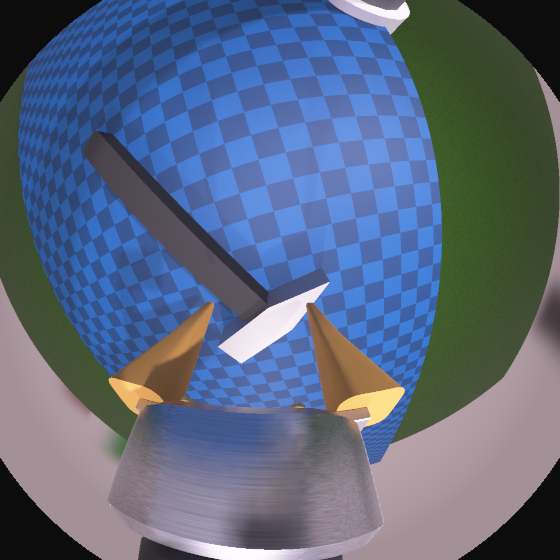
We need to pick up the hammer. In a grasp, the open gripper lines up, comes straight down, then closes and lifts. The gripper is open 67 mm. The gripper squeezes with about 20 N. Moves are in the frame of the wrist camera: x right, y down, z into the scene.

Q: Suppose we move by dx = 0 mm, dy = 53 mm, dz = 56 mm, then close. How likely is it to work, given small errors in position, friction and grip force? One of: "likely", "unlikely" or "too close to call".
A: unlikely
